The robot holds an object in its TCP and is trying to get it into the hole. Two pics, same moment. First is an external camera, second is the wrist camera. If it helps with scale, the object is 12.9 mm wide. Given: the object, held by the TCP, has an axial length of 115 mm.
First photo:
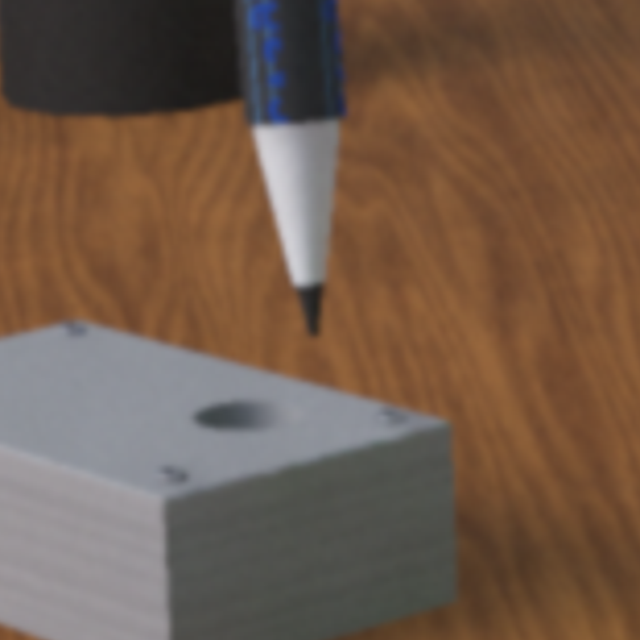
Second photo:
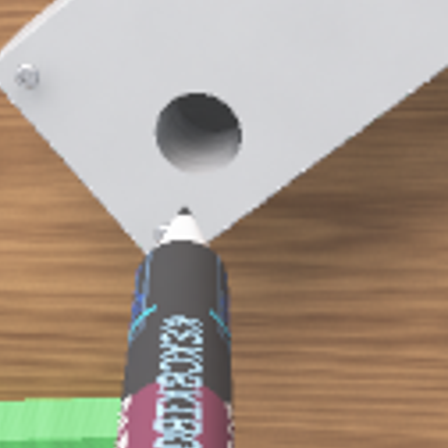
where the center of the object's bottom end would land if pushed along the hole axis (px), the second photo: (194,184)
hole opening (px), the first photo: (248,415)
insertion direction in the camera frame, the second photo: [0.14, -0.27, 0.95]
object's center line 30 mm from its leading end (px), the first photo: (294,99)
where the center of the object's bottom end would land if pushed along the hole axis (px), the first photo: (317,414)
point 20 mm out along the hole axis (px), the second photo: (179,182)
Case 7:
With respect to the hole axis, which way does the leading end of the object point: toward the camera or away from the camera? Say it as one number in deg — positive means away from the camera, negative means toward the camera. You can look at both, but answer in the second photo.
5.2
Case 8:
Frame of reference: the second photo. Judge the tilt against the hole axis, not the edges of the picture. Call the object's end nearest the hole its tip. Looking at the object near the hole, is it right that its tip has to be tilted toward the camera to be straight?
Yes
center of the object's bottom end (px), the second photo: (184,210)
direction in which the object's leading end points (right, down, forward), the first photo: [0.09, 0.99, 0.13]
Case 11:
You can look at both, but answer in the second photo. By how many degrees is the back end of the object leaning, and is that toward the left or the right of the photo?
6.4°, toward the right.
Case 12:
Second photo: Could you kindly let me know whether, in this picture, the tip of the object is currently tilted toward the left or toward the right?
The tip is tilted toward the left.
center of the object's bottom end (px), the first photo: (314,335)
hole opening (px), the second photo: (198,134)
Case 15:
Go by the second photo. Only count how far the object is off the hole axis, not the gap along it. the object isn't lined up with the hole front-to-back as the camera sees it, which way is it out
back, away from the camera
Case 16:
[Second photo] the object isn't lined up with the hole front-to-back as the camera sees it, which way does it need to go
forward, toward the camera
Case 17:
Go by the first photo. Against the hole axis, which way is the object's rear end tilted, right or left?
left
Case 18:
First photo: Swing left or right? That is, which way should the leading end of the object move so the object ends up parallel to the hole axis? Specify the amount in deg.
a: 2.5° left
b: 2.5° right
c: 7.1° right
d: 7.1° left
a
